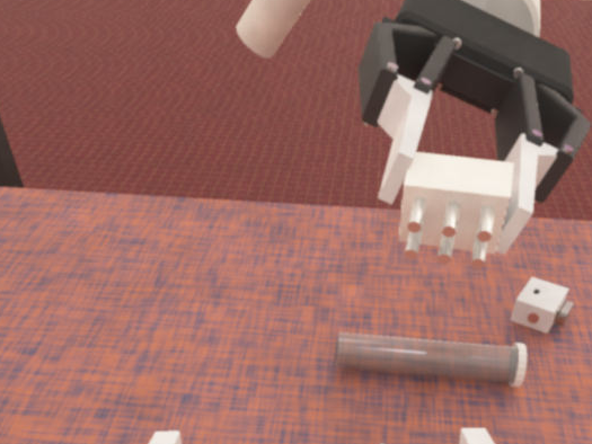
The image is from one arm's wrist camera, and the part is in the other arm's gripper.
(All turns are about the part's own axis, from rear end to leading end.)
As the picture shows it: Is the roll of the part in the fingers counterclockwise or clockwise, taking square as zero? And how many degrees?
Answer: Counterclockwise, 18°

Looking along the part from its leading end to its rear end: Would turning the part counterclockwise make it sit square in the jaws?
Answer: No

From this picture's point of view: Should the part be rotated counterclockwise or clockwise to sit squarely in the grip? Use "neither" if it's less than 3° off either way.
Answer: Clockwise
